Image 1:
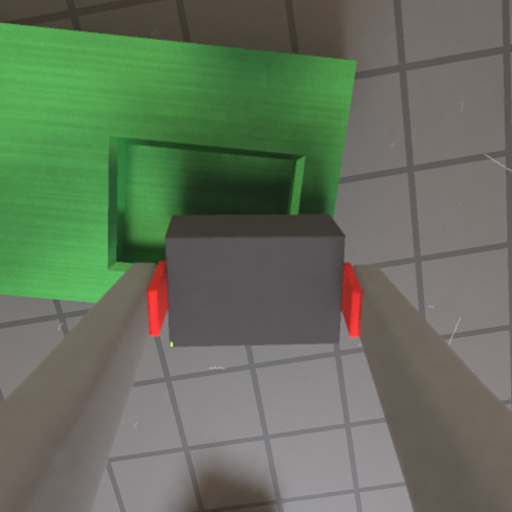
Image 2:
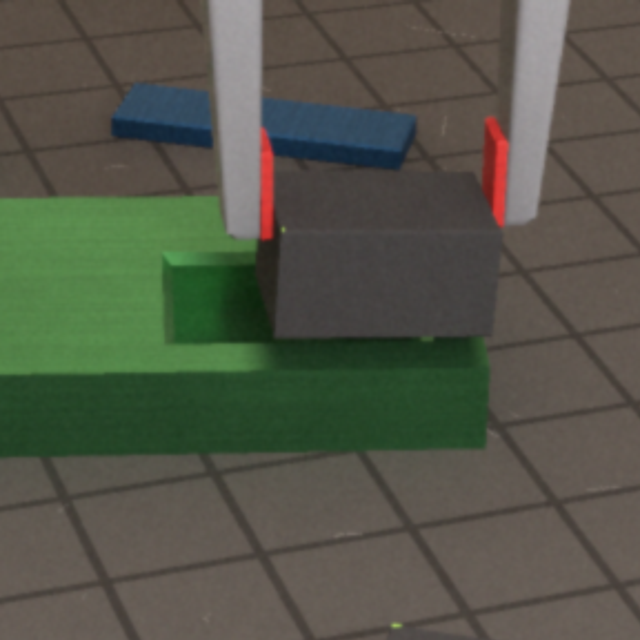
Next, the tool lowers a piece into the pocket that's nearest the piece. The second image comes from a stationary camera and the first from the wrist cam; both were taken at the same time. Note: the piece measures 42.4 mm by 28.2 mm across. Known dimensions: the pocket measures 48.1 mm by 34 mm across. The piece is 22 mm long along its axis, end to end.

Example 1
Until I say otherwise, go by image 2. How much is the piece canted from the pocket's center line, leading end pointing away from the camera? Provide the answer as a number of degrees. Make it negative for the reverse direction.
-3

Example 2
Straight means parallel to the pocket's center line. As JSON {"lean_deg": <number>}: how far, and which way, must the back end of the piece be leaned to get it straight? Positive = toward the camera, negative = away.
{"lean_deg": 3}

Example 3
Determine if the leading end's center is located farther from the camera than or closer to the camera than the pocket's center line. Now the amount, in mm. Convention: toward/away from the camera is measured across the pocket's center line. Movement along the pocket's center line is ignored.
Closer, 11 mm

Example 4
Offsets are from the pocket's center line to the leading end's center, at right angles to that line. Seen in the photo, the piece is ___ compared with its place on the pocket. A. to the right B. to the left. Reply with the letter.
A

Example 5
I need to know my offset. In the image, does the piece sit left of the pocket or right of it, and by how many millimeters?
Right of it, 15 mm

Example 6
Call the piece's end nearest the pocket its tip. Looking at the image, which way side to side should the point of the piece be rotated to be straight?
Right

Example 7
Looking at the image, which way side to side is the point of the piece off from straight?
Left

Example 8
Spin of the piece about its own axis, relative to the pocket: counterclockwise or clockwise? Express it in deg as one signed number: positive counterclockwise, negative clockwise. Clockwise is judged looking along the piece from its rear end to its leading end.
+5
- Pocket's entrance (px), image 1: (203, 214)
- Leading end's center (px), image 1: (251, 264)
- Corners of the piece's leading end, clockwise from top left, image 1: (172, 214), (329, 213), (324, 310), (176, 312)
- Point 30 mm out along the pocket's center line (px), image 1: (191, 250)
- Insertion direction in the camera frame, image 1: [-0.01, -0.35, 0.94]
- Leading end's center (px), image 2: (371, 305)
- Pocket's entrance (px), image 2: (294, 295)
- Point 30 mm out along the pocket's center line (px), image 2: (295, 158)
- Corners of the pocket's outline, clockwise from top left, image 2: (171, 256), (407, 254), (422, 335), (174, 339)
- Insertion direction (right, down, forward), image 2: [-0.04, 0.83, 0.55]
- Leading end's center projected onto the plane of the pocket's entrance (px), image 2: (371, 323)
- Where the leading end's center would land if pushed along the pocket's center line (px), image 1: (251, 259)

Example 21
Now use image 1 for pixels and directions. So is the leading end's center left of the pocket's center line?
No

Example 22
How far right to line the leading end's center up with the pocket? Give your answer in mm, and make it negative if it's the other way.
-15
